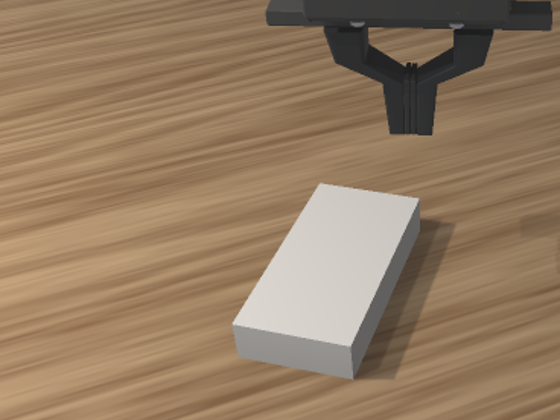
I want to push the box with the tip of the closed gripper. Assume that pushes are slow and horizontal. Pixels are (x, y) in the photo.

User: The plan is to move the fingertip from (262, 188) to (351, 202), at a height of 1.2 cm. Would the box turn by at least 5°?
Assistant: Yes.

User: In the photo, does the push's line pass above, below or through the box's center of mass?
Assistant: Above it

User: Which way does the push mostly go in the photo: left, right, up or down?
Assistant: right
